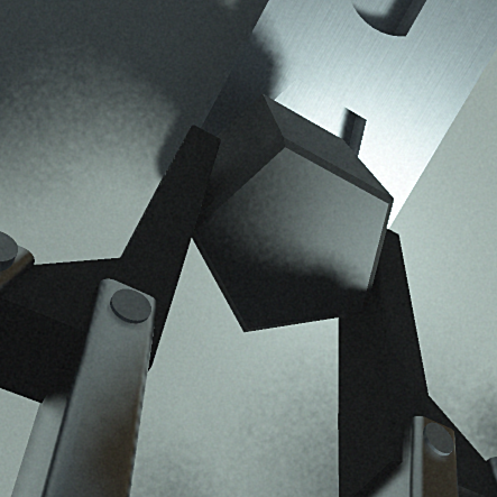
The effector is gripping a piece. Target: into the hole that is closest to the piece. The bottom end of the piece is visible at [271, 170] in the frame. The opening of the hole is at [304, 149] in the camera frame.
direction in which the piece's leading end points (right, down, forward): [-0.17, -0.33, 0.93]
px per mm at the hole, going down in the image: 3.7
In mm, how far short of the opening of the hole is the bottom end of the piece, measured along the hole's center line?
Hard to tell when looking along the axis: probably 23 to 43 mm. A look from the side would settle it.
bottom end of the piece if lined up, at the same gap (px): [327, 175]
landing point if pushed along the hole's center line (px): [257, 144]
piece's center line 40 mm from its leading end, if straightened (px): [300, 220]
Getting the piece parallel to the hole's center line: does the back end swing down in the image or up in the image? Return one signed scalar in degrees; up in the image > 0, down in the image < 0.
1
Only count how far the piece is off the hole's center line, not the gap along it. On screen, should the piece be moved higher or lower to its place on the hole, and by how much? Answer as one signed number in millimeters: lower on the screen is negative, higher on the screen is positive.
-2 mm
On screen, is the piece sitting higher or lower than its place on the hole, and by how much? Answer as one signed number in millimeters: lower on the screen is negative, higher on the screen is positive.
+2 mm
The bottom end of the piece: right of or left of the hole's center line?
left
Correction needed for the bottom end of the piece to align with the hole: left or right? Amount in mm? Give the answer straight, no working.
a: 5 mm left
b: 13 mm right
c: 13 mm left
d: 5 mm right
b
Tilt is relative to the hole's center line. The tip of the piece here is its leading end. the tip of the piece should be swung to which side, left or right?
left
